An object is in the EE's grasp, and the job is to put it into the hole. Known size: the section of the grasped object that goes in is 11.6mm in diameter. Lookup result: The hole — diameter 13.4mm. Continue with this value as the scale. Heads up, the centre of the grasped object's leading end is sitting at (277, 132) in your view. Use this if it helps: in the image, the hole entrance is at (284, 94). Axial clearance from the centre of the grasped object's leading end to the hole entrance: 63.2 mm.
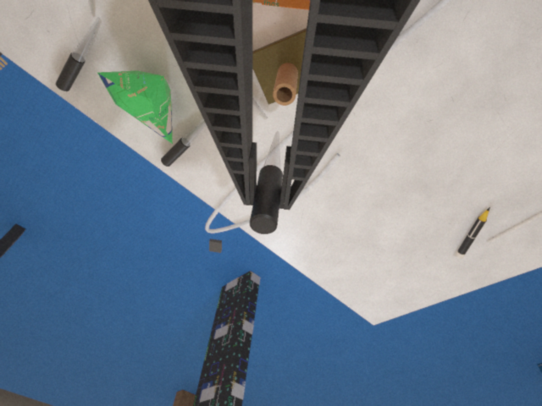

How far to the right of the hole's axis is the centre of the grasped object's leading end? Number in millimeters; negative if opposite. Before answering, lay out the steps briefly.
Leading end at (277, 132), hole at (284, 94)
Gap along the axis ≈ 63.2 mm
Pushed straight in, it lands at (283, 95)
Its miss has a component of 0.8 px to the left
Scale that way ≈ 1.21 px/mm
Offset = 0.8 / 1.21 = 0.7 mm
Final answer: -0.7
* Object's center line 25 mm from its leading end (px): (274, 151)
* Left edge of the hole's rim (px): (276, 93)
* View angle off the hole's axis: 23 deg
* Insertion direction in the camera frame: [0.09, -0.65, 0.75]
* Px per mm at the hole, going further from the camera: 1.2
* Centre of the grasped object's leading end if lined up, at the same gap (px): (278, 132)
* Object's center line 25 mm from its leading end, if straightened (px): (274, 151)
